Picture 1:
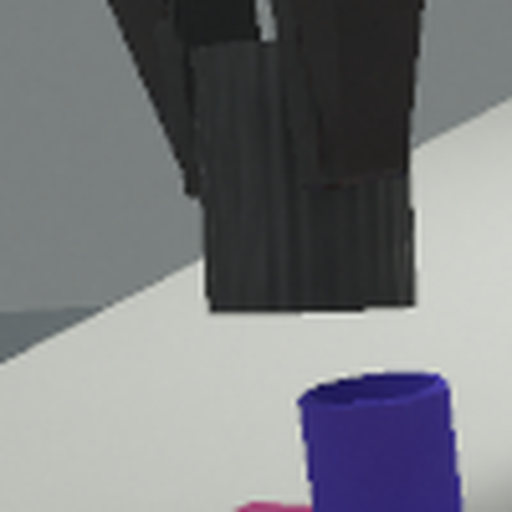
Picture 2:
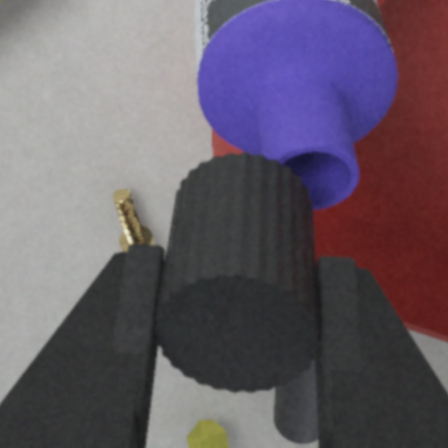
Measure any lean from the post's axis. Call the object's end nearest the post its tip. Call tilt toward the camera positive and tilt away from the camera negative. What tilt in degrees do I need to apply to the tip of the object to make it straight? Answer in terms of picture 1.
-8.8°
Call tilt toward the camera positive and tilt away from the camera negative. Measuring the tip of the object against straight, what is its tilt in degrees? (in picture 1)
+8.8°
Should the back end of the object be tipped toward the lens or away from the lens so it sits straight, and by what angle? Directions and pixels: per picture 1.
Toward the lens, 8.8°
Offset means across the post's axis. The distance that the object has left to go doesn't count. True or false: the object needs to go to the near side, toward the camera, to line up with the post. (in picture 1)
True
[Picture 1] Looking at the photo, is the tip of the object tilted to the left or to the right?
To the left.
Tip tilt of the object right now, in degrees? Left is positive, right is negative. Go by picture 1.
+4.8°
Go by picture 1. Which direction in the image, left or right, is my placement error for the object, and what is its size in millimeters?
Left, 4.8 mm
